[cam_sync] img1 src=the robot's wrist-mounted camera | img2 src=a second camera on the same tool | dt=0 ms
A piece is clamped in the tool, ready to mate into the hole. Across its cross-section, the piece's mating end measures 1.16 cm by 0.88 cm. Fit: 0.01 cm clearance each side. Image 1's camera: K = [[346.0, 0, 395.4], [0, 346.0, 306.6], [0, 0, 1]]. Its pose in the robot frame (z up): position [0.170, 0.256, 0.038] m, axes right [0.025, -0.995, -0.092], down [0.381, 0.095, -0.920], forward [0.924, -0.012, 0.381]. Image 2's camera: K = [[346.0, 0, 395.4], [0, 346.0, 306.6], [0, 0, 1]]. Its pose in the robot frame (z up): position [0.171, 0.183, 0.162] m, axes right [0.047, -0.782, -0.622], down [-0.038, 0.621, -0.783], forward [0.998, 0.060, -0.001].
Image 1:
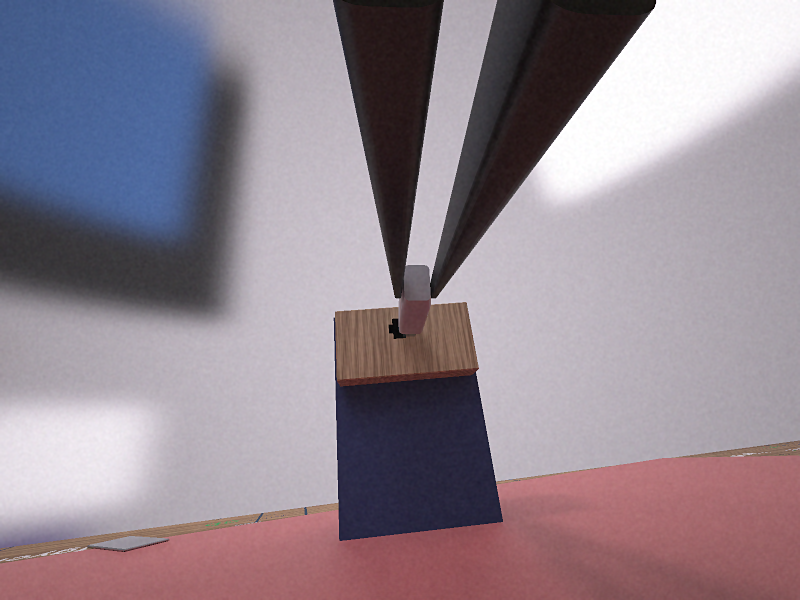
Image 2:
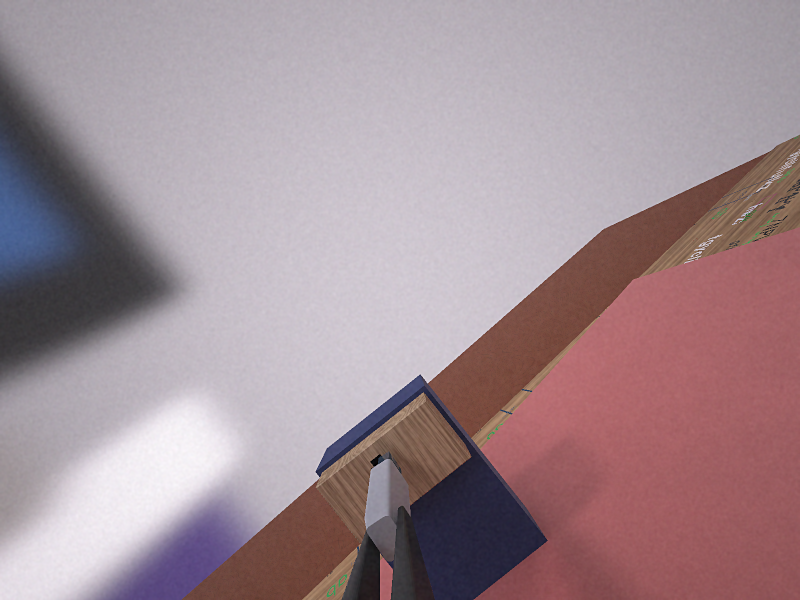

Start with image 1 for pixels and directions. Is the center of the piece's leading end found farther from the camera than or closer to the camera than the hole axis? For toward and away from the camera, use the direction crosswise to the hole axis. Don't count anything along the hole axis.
Farther
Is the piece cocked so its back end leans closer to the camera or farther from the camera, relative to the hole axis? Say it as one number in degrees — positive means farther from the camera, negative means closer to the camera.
-1.7
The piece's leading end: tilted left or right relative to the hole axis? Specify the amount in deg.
Right, 0.3 degrees
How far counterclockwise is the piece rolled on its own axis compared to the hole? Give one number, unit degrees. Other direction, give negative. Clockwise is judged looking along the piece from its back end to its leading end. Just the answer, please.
-4.7
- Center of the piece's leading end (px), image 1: (408, 326)
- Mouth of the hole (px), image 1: (398, 328)
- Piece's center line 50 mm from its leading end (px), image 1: (415, 289)
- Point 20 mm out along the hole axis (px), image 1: (400, 315)
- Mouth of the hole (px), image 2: (381, 466)
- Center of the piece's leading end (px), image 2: (389, 463)
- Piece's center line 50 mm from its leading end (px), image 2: (388, 526)
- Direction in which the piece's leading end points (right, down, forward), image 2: [-0.01, -0.03, 1.00]
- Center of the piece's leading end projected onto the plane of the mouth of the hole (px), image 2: (389, 460)
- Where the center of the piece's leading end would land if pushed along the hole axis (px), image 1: (408, 328)
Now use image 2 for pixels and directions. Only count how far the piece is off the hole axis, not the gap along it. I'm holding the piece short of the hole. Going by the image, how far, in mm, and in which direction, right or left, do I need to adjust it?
4.1 mm, left
